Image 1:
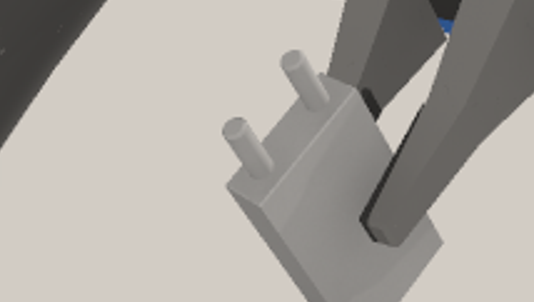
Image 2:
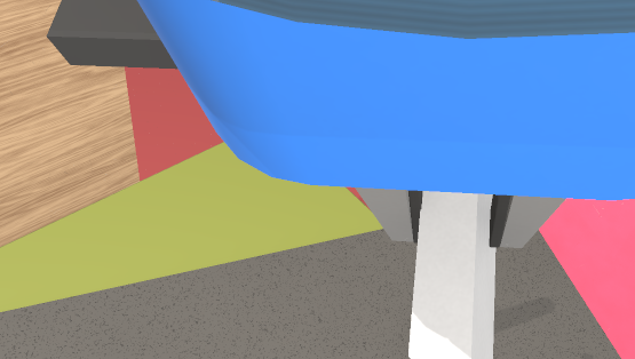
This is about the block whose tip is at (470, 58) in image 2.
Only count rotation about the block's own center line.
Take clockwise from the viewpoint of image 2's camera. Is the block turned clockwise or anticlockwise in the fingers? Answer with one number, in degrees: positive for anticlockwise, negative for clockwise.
10
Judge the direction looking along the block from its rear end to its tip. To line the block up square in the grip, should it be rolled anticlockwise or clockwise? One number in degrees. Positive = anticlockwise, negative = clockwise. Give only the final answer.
-10
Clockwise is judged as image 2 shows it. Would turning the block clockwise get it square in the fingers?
yes
